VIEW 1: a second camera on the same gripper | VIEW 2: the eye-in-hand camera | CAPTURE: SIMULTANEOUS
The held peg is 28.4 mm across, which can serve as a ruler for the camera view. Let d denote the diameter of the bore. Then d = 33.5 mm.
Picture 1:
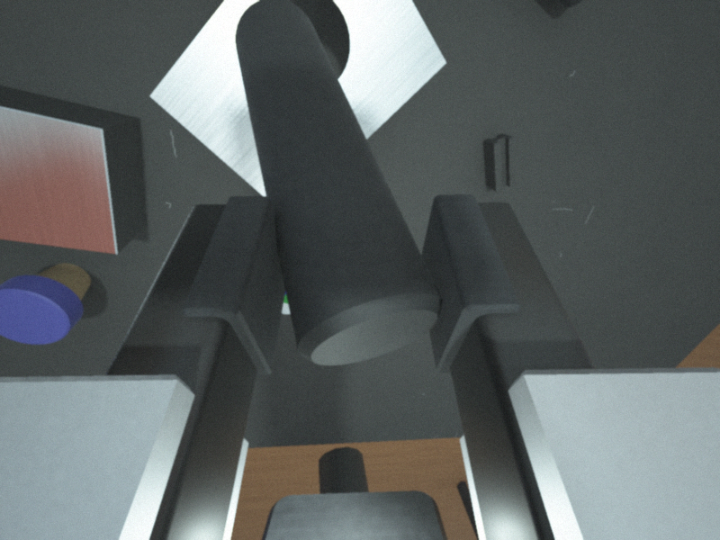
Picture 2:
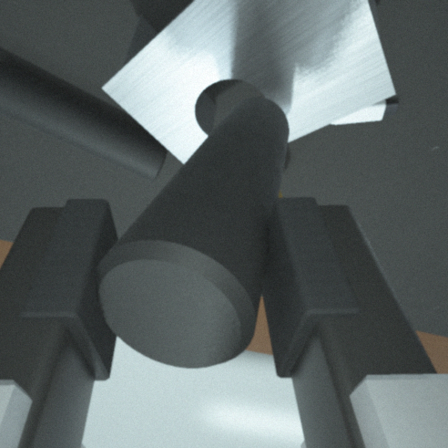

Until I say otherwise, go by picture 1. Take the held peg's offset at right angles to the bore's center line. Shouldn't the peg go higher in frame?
Yes

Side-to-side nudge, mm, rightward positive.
11.3 mm

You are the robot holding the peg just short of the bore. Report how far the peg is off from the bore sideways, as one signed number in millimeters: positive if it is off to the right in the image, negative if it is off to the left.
-11.3 mm

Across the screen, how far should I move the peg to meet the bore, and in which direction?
11.3 mm to the right

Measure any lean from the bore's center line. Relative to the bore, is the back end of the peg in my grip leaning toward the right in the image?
Yes

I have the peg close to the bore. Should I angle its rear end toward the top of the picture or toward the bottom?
Top
